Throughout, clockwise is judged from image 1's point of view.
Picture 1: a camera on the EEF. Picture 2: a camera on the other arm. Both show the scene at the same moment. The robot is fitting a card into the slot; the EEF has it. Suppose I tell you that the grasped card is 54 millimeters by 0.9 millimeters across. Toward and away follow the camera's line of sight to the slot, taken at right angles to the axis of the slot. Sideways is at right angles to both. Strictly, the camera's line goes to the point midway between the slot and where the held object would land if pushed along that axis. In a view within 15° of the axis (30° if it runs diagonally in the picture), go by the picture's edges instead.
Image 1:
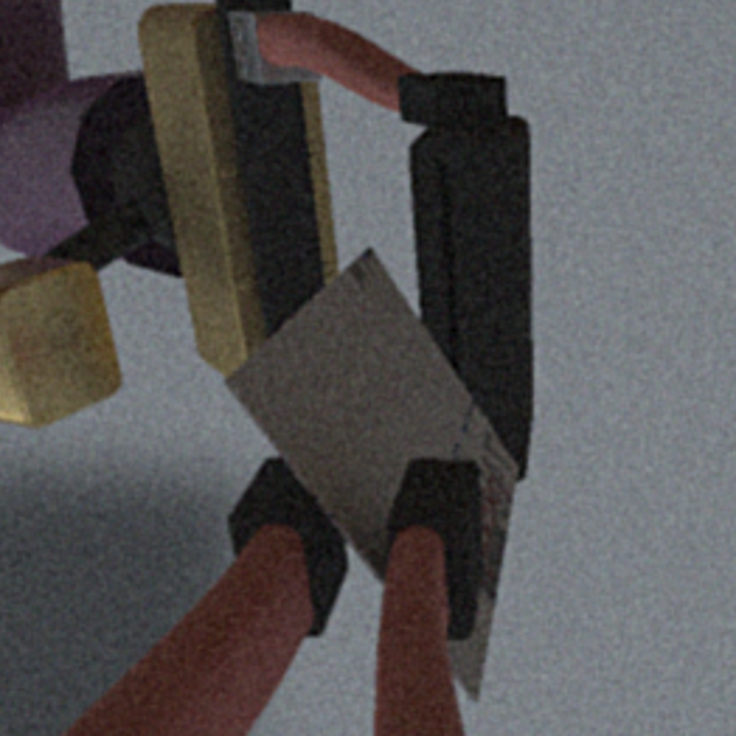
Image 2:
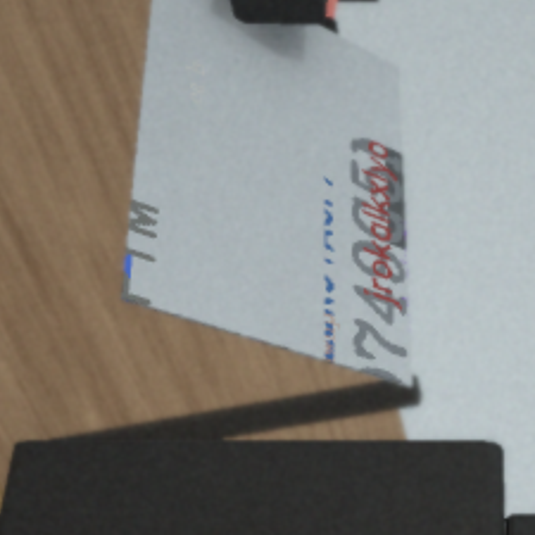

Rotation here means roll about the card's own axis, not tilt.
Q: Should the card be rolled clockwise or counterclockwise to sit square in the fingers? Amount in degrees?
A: 31° clockwise
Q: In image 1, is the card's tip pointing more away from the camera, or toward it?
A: away
